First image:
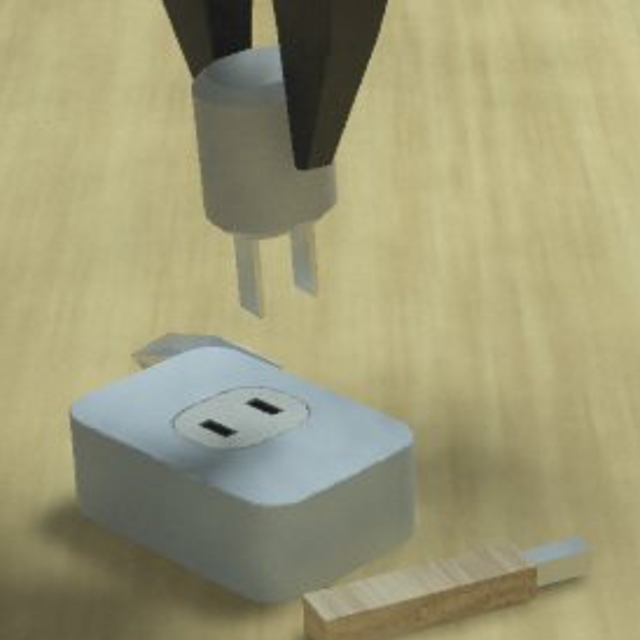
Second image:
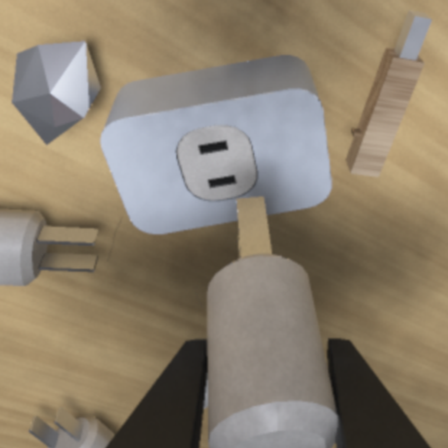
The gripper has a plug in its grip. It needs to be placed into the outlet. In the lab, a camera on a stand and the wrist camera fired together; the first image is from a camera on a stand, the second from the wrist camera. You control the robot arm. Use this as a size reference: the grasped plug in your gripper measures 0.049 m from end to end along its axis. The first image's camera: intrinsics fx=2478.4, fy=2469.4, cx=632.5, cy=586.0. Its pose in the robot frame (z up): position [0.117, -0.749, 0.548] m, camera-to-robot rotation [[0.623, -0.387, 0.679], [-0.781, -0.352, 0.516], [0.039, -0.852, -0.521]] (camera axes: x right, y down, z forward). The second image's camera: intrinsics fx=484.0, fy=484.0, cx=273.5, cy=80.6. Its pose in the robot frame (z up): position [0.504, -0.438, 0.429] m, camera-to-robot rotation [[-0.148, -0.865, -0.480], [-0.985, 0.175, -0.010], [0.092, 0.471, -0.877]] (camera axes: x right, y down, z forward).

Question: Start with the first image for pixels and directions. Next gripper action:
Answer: Tilt the plug's tail end 3 degrees right and 4 degrees farther from the camera, pivoting on its tip. Twist it 9 degrees counterclockwise, as seen from its tail end. Shift the plug 9 mm left and 4 mm farther from the camera. Then push it straight in.

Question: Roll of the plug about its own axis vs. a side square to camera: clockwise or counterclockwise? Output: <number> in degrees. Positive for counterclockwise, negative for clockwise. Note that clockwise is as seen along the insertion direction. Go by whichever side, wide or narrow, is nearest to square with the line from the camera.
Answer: 33
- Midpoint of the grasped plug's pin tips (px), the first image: (280, 302)
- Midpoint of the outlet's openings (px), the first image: (241, 417)
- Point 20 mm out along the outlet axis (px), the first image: (236, 327)
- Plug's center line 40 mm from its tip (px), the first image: (263, 111)
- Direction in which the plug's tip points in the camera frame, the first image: [-0.01, 0.81, 0.58]
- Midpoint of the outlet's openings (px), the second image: (217, 165)
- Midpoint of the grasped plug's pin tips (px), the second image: (250, 217)
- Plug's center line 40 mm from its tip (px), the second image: (269, 398)
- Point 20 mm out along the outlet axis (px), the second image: (217, 213)
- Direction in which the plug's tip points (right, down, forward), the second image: [-0.12, -0.53, 0.84]
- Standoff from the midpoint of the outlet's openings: 27 mm
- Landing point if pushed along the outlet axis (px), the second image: (245, 150)
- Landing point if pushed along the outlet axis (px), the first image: (285, 425)

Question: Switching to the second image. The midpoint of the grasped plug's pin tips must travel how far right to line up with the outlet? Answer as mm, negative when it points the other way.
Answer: -8

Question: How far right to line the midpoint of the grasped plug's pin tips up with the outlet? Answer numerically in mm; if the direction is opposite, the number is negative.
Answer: -8
